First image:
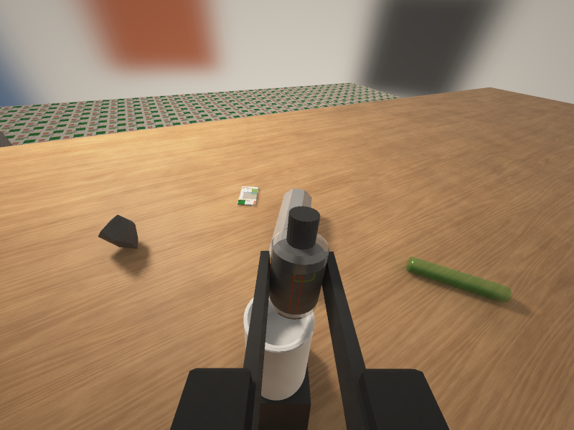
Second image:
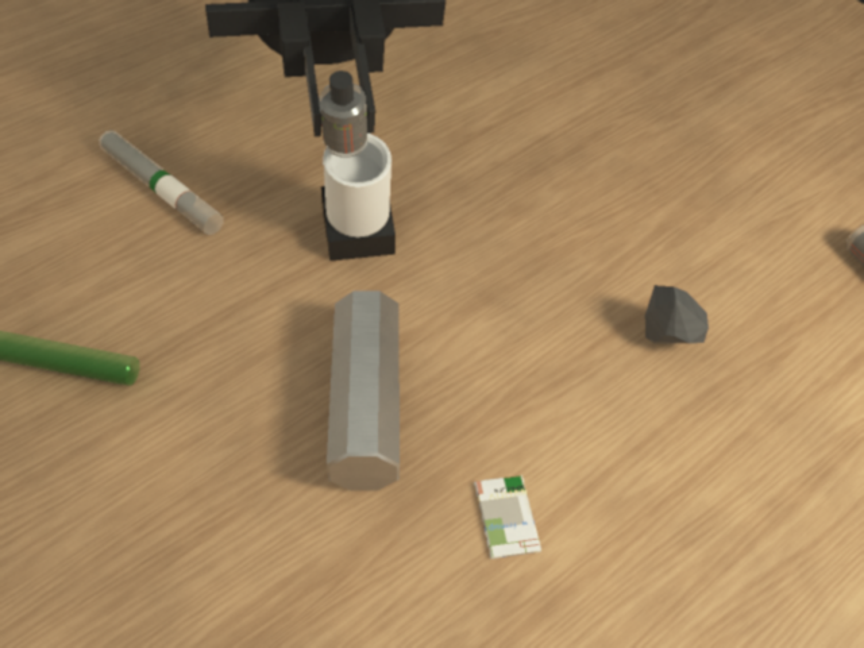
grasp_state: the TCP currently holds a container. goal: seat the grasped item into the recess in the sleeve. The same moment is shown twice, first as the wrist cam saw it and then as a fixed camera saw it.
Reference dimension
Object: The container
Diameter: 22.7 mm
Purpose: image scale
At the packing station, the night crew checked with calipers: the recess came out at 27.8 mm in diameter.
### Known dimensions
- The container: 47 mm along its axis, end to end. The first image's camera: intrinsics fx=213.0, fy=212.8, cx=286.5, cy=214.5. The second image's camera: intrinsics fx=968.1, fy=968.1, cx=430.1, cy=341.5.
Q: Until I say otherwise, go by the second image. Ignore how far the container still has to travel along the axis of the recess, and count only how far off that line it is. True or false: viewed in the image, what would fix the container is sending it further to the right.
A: True
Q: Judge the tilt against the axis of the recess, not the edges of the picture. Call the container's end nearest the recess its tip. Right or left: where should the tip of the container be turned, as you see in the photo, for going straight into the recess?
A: left
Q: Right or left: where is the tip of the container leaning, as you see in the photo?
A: right
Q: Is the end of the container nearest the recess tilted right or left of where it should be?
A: right
